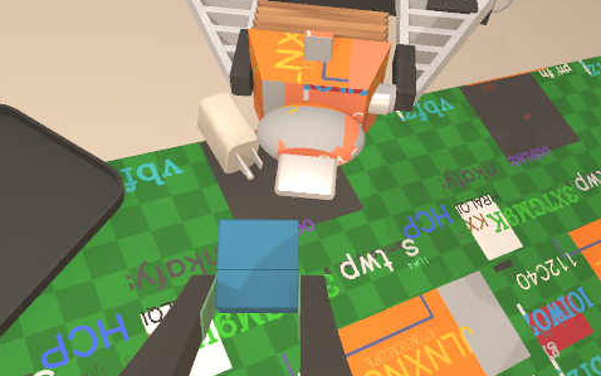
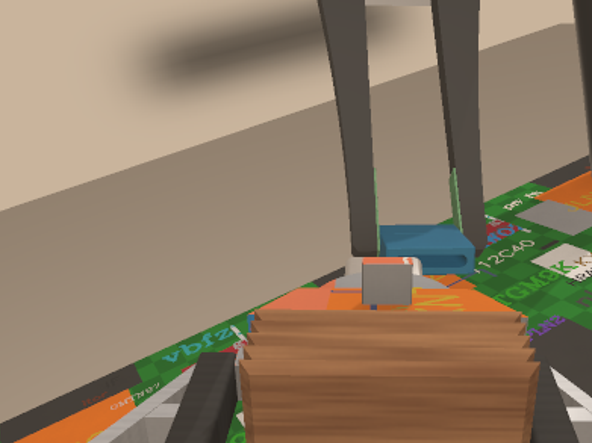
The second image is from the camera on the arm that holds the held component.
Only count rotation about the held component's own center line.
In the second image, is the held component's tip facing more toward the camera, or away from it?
Away
